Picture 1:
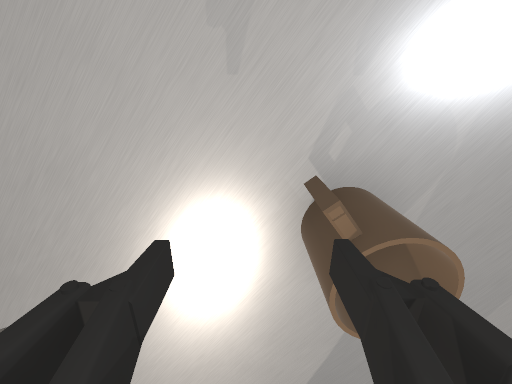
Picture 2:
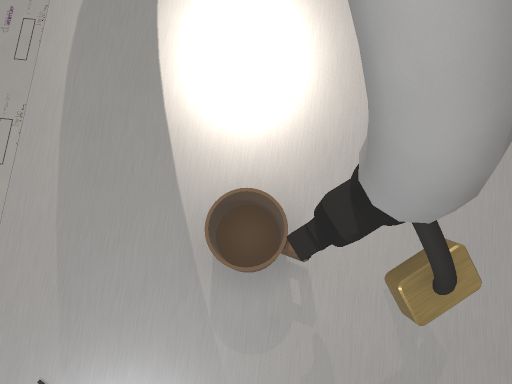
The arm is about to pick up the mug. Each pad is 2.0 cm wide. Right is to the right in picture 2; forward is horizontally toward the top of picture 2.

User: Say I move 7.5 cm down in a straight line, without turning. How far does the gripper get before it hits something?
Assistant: About 3.2 cm
